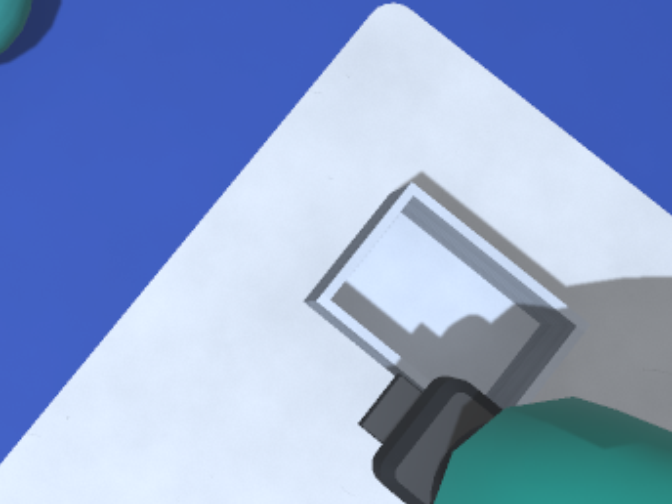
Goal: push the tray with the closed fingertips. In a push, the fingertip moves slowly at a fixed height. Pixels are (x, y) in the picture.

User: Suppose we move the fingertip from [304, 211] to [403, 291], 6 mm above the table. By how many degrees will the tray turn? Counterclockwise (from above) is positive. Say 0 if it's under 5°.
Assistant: 0
